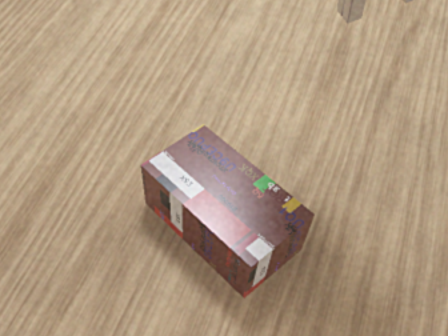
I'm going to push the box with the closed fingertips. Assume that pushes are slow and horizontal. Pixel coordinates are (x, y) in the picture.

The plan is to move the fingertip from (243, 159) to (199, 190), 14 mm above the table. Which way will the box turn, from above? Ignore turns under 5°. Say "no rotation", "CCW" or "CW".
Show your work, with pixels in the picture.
In the picture, it goes mostly left.
The center of mass is at (223, 208). Projected to the push's height, it's at (222, 215).
The push's line passes above the center of mass.
Pushing left, above the center of mass, turns it counterclockwise.
Answer: CCW
